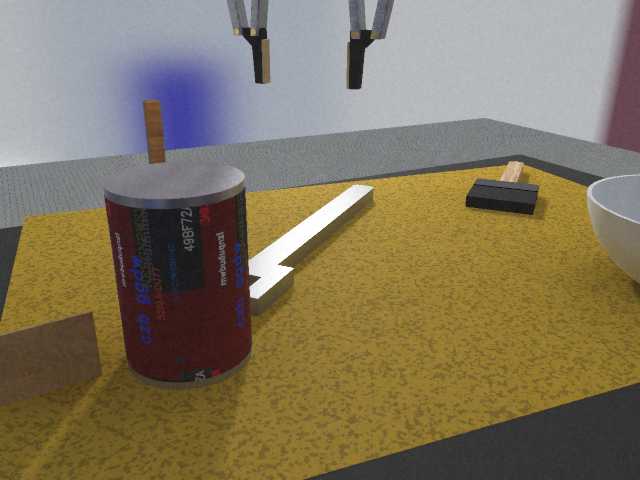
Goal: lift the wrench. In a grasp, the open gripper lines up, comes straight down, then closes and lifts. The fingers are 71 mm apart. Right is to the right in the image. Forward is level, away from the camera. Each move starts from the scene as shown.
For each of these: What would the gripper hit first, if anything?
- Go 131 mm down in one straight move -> Nothing
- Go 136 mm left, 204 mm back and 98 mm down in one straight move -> The can
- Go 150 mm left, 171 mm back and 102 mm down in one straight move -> The can
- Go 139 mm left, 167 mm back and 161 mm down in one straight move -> The can
